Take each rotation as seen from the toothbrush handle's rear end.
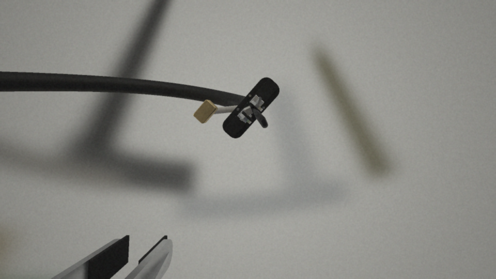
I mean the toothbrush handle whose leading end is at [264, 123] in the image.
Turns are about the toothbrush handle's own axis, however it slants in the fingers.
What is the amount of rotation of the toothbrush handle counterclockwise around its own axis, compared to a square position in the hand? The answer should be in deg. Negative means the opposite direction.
23.5
